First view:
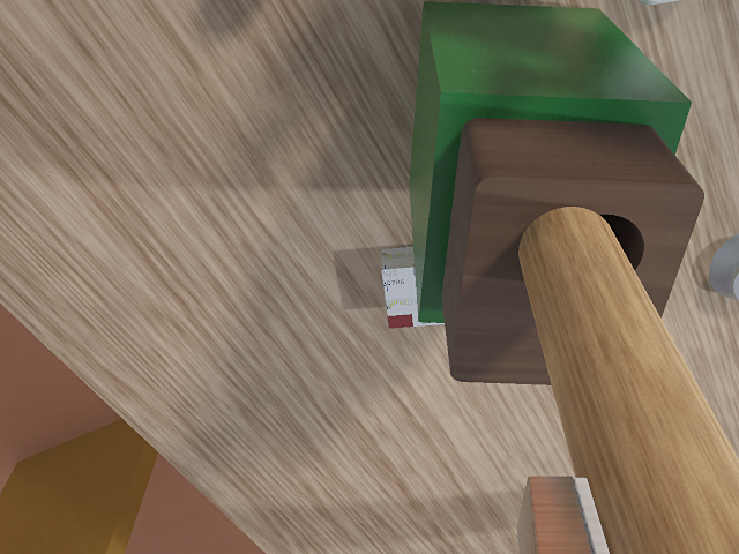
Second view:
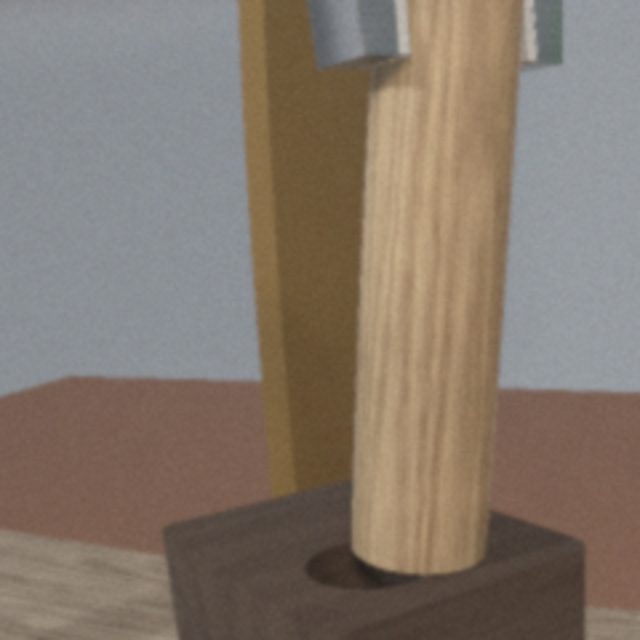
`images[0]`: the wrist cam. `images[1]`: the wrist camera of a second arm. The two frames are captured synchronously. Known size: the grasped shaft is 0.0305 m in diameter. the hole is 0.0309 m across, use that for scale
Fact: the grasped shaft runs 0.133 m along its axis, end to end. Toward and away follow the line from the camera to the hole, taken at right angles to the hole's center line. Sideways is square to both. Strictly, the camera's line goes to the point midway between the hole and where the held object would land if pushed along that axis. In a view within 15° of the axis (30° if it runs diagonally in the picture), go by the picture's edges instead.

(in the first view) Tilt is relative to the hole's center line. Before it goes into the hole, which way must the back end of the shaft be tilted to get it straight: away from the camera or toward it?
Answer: The back end must be tilted 7° away from the camera.
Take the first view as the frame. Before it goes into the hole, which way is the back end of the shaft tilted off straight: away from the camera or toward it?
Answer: The back end is tilted 7° toward the camera.
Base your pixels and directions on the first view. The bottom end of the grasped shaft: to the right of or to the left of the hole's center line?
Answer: left
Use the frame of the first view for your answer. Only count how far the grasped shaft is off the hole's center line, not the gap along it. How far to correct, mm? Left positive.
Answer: -7.9 mm
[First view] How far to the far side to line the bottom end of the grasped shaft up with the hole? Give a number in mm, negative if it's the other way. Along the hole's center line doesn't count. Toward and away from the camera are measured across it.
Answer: 7.7
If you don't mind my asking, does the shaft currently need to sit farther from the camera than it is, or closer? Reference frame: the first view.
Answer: farther
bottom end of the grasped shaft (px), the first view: (566, 249)
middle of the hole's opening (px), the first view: (595, 254)
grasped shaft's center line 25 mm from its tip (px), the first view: (581, 288)
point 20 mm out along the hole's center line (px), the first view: (612, 290)
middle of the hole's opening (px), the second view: (373, 562)
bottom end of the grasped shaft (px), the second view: (418, 545)
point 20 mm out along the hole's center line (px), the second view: (366, 476)
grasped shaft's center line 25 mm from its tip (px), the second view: (424, 440)
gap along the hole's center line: 1.9 mm
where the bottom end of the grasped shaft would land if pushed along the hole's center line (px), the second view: (419, 553)
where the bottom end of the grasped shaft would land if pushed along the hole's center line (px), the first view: (565, 246)
